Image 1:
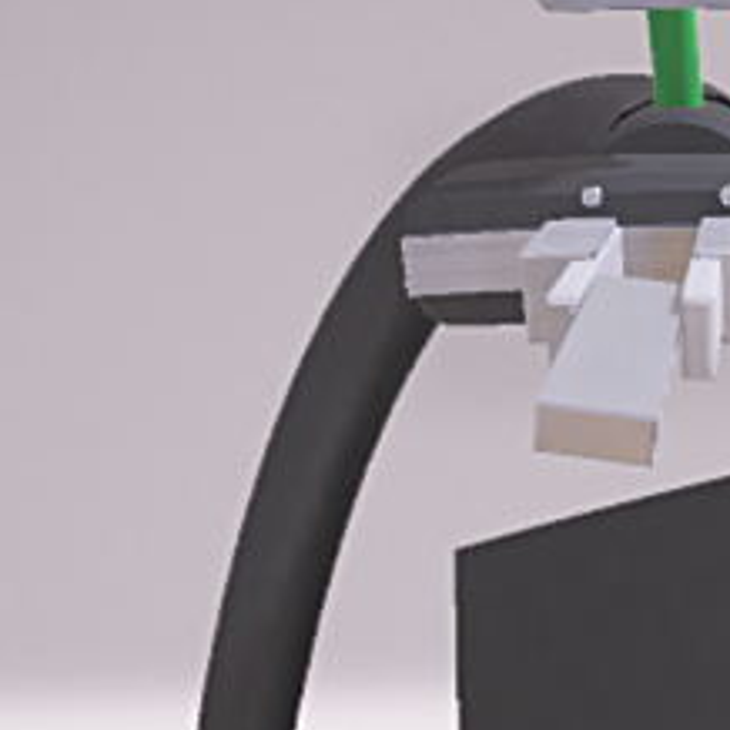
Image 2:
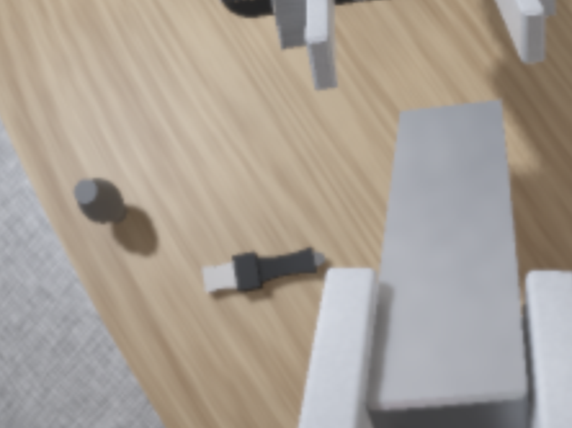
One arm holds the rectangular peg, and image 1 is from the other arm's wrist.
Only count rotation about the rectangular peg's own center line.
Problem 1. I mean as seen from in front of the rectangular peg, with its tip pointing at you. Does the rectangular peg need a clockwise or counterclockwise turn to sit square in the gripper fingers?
Counterclockwise
